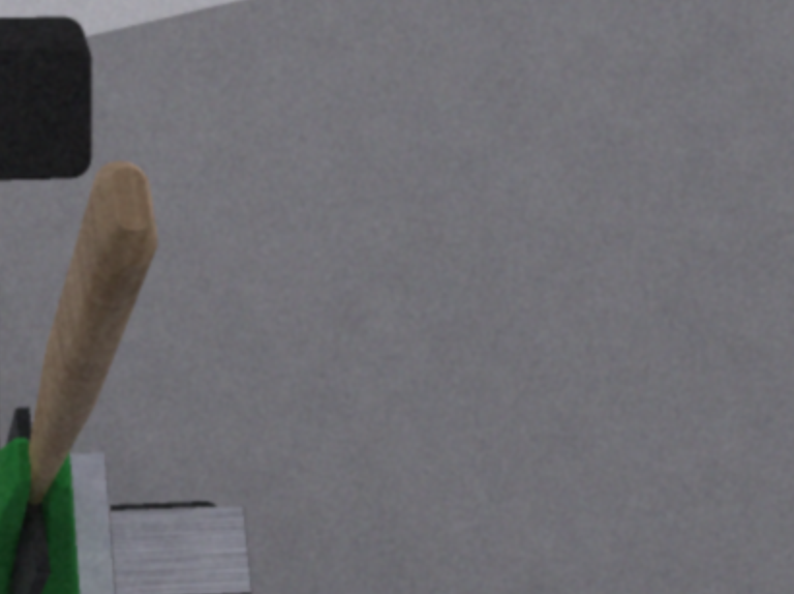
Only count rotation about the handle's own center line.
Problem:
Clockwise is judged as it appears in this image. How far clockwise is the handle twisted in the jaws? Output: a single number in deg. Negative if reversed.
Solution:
-4

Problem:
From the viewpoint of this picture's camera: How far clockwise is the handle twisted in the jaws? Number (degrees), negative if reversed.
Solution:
-4

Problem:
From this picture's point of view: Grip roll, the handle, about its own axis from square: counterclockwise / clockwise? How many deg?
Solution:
counterclockwise, 4°
